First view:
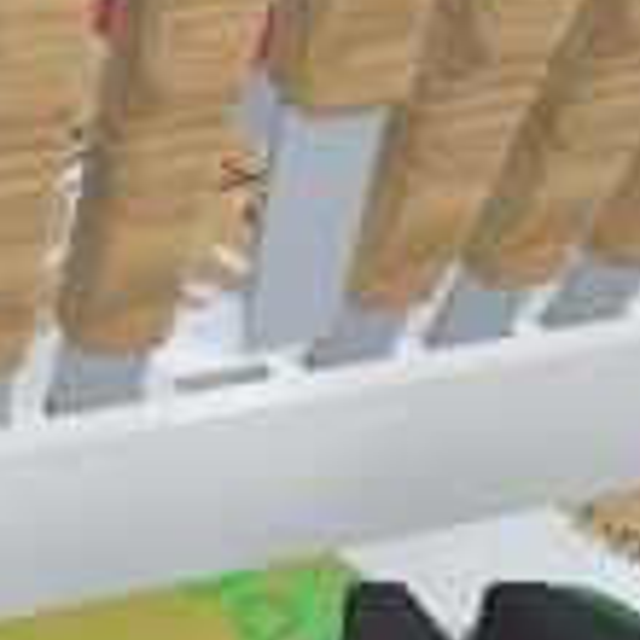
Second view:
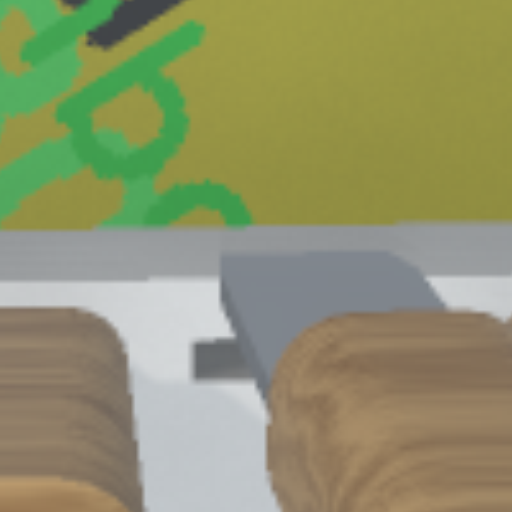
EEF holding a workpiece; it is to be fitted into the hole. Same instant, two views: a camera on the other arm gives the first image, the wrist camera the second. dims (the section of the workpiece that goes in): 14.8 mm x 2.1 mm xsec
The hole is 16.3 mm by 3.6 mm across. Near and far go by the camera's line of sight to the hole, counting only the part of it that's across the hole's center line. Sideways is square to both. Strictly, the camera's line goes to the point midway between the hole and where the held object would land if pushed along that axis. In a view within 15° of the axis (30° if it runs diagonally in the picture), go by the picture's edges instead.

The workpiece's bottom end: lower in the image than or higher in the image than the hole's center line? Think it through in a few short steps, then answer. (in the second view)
Tip at (302, 258), hole at (286, 359)
Gap along the axis ≈ 18.7 mm
Pushed straight in, it lands at (283, 235)
Its miss has a component of 123.9 px up in the image
Scale that way ≈ 11.59 px/mm
Offset = 123.9 / 11.59 = 10.7 mm
Answer: Higher

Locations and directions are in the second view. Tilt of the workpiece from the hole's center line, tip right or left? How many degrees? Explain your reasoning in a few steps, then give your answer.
Tip at (302, 258)
50 mm back along its center line: (423, 461)
If it were straight, that would be at (377, 350)
The difference has a component of 55.9 px right
At about 17.26 px/mm, that's 55.9 / 17.26 = 3.2 mm
Its rear end leans asin(3.2 / 50) = 4° that way, so its tip points left
Answer: 4 degrees left

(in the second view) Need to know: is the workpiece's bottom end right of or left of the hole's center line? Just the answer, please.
Left

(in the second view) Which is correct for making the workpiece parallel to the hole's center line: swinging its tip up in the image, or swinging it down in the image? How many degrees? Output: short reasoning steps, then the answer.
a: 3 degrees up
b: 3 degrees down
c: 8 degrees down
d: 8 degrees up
Tip at (302, 258)
50 mm back along its center line: (423, 461)
If it were straight, that would be at (377, 350)
The difference has a component of 111.5 px down in the image
At about 16.83 px/mm, that's 111.5 / 16.83 = 6.6 mm
Its rear end leans asin(6.6 / 50) = 8° that way, so its tip points up in the image
Answer: c

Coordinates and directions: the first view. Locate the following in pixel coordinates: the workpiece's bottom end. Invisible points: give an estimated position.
(284, 343)

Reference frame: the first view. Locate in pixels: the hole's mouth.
(222, 378)

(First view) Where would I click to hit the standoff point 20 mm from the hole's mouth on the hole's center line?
(254, 286)

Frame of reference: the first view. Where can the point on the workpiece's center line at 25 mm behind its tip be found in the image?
(313, 197)

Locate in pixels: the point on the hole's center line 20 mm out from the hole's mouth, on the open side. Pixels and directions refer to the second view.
(306, 396)

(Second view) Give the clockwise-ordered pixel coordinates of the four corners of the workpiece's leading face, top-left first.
(220, 254), (385, 250), (385, 263), (220, 267)

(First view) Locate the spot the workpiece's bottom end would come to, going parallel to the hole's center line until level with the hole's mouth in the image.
(252, 427)

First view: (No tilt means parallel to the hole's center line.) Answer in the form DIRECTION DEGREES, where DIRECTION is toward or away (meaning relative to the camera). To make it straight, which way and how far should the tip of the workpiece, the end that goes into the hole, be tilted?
away 4

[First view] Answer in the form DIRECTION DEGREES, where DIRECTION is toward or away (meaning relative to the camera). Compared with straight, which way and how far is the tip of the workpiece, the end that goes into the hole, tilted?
toward 4

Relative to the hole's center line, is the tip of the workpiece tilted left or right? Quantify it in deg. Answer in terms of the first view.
7 degrees right

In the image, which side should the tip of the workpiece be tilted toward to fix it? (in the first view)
Left
